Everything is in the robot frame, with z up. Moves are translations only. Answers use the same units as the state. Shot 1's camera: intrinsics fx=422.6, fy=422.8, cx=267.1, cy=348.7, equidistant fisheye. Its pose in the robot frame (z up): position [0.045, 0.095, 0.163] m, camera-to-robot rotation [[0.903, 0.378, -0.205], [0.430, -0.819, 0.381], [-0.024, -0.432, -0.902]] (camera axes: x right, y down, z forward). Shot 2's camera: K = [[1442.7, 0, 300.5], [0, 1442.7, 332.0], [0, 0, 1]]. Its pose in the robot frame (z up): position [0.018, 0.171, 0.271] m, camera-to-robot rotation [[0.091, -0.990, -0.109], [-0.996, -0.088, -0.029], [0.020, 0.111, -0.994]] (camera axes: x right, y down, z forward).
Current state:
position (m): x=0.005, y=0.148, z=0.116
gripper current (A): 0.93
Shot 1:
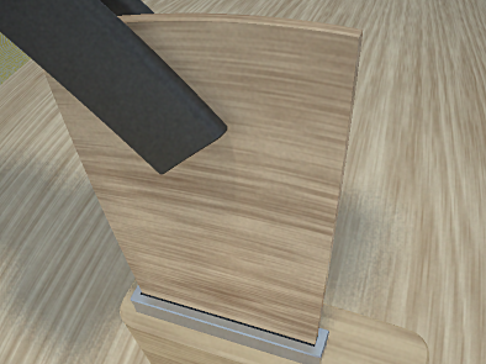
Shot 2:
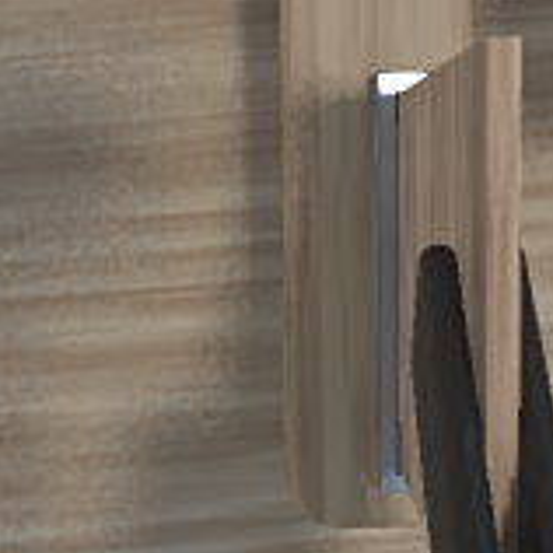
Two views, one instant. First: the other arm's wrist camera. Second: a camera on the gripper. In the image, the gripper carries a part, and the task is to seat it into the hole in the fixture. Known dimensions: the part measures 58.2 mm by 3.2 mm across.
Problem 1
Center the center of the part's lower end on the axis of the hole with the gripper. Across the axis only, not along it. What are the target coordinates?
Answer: x=0.005, y=0.148, z=0.116

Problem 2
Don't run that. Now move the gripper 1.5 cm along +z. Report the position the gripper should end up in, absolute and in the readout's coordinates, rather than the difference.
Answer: x=0.005, y=0.148, z=0.131

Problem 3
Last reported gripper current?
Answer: 0.93 A
